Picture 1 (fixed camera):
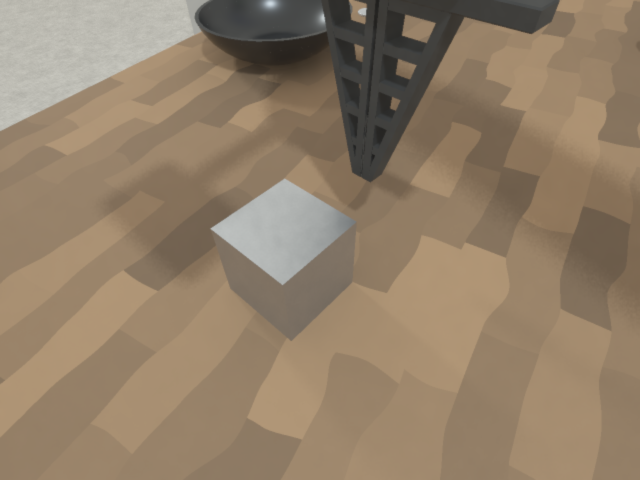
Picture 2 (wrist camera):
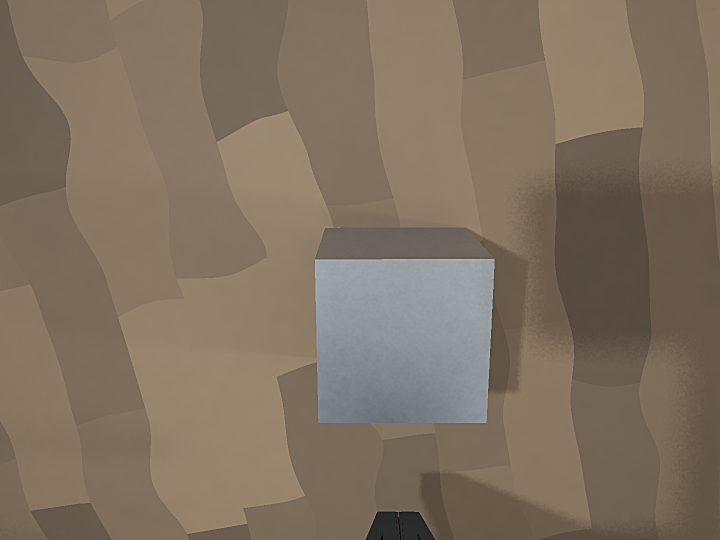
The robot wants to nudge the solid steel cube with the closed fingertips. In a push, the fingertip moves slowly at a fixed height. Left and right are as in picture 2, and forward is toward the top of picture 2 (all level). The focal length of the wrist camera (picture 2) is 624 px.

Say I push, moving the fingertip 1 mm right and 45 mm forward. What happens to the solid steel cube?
It slides along with almost no turn.
